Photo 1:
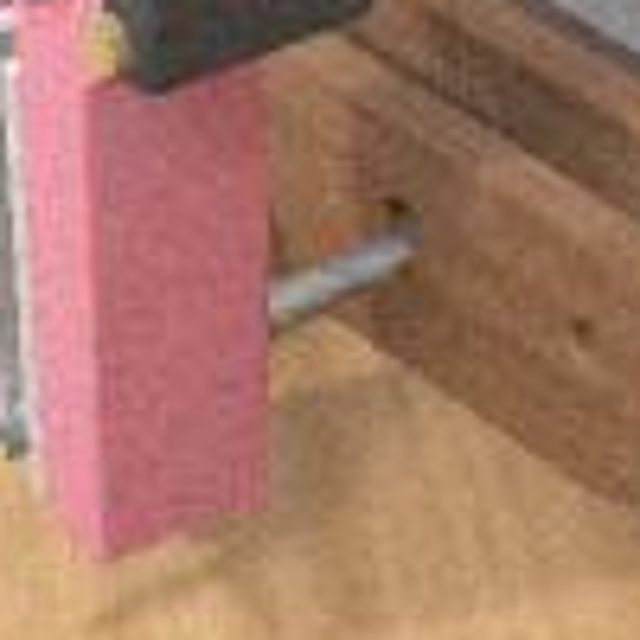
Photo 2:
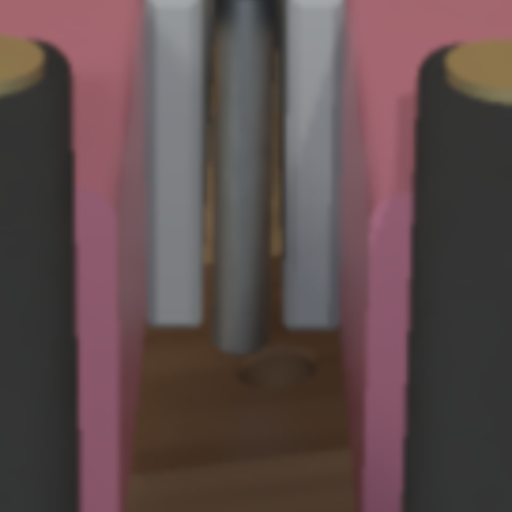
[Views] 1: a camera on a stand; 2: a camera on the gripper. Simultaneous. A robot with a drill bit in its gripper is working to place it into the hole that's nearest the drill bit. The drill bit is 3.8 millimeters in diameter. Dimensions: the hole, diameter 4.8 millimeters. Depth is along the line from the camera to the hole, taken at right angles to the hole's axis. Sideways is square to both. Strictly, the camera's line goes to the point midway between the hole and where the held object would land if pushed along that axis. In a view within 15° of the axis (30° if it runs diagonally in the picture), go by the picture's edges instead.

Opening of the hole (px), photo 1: (403, 226)
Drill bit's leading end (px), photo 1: (405, 250)
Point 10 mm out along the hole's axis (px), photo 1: (315, 280)
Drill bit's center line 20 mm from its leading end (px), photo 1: (205, 339)
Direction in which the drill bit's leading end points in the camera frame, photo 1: [0.82, -0.32, 0.47]
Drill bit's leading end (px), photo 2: (240, 343)
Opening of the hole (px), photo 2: (277, 366)
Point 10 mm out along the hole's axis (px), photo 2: (256, 224)
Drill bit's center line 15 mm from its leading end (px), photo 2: (243, 128)
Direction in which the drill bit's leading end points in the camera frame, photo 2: [-0.01, 0.98, 0.20]
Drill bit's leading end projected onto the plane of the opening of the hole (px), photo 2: (244, 367)
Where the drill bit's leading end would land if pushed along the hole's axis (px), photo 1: (420, 240)
